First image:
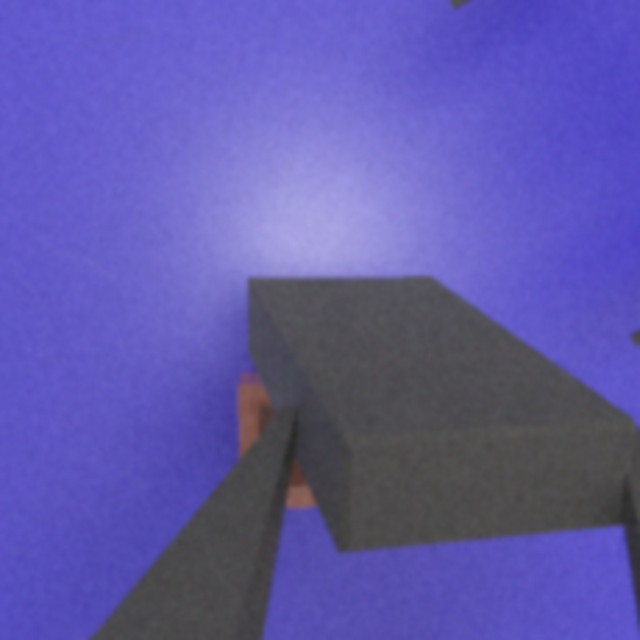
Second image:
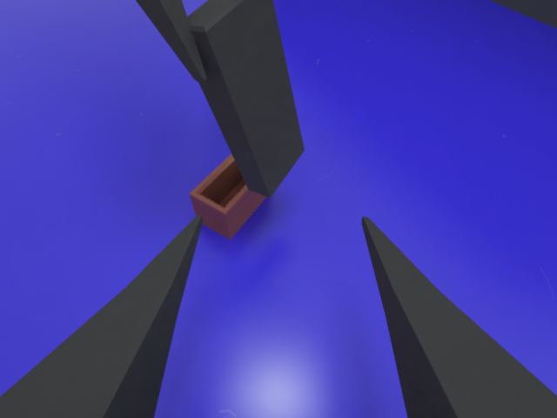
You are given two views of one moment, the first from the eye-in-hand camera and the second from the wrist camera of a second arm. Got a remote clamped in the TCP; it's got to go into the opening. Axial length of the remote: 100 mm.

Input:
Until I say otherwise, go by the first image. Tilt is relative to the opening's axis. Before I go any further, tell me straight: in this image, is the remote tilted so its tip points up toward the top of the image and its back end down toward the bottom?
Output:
Yes
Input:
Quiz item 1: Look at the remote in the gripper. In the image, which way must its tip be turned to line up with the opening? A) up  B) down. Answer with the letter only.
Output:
B
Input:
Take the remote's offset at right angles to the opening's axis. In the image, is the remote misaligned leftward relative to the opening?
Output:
Yes
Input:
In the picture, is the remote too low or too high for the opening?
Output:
It's too high in the picture.
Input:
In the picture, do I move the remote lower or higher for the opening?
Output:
Move it lower in the picture.
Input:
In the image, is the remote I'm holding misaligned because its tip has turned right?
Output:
No
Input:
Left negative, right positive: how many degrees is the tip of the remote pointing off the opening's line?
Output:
-8°
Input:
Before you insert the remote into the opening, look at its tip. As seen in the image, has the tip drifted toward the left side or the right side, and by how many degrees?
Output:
The left side, 8 degrees
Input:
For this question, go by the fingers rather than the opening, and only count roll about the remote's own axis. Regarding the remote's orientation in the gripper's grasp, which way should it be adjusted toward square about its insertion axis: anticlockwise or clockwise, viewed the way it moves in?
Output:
Anticlockwise
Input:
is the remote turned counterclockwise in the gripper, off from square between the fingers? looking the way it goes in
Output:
no
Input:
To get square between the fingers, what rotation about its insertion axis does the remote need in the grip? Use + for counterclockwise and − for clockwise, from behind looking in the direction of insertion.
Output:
3°
